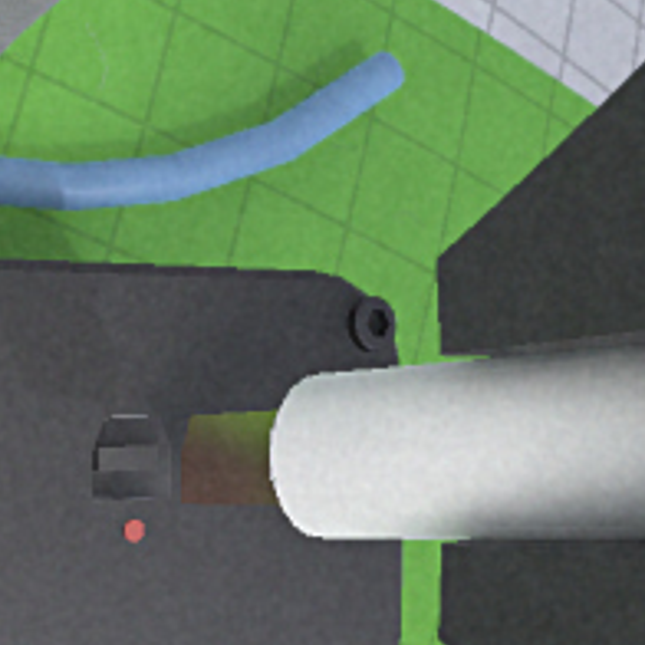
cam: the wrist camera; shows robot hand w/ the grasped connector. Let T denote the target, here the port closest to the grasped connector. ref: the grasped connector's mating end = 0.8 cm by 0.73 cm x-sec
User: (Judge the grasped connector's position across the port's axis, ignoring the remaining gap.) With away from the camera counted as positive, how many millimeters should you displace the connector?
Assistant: -1.0 mm
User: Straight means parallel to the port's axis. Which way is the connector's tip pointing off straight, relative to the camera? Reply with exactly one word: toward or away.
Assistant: toward
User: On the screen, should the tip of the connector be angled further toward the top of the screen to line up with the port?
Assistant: Yes
